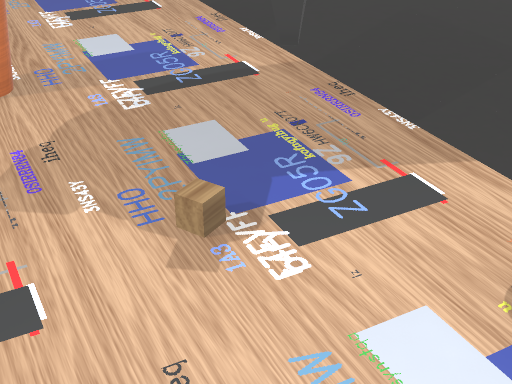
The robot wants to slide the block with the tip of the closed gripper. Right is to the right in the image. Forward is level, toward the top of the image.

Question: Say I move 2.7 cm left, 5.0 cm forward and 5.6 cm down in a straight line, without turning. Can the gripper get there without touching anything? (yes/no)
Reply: yes
